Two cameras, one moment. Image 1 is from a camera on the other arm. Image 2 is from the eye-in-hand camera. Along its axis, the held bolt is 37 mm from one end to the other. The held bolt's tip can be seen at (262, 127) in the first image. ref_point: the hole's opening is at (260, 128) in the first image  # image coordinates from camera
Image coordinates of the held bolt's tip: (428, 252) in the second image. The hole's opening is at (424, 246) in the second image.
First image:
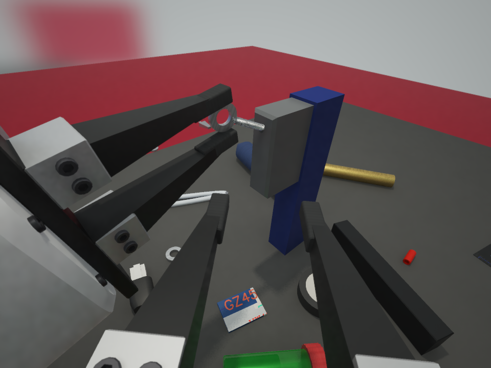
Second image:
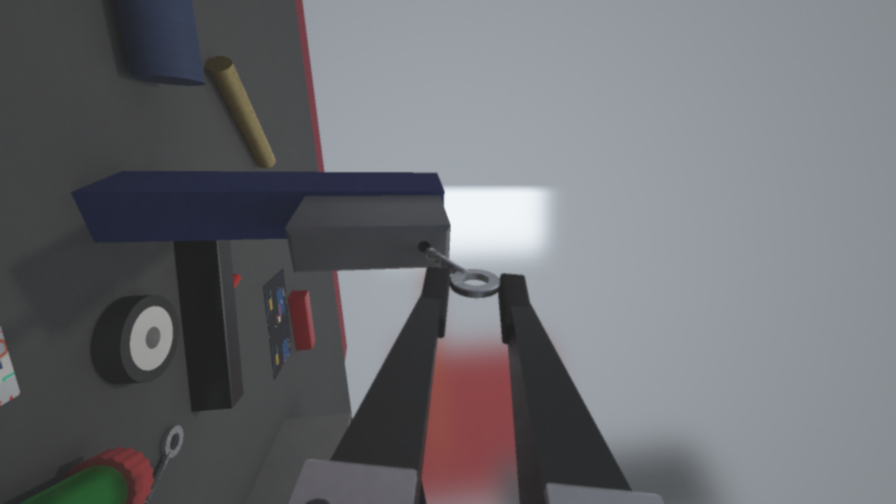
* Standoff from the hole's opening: 0.9 mm
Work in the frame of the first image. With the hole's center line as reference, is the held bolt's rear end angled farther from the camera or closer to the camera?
Closer
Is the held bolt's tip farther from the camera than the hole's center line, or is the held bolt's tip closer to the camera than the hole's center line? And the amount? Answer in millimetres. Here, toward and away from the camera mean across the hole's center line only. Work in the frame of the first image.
Closer, 2.7 mm
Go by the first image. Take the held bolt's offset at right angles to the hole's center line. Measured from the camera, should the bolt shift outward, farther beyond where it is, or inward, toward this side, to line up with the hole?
Outward
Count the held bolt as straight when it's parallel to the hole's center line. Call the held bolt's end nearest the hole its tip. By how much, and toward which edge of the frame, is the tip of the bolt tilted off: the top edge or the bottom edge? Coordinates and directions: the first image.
24° toward the bottom edge
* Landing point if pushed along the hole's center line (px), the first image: (263, 127)
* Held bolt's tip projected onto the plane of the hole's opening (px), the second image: (428, 251)
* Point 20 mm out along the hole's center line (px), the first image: (234, 138)
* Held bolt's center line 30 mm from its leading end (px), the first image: (220, 116)
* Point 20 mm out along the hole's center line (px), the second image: (429, 275)
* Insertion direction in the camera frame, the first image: [0.75, -0.37, 0.54]
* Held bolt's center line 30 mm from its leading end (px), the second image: (477, 283)
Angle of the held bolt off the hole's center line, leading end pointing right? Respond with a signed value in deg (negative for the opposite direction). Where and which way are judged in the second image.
-25
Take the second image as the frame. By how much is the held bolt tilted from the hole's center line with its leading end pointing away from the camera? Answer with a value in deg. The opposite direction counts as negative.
2
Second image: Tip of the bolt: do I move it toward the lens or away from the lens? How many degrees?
Toward the lens, 2°
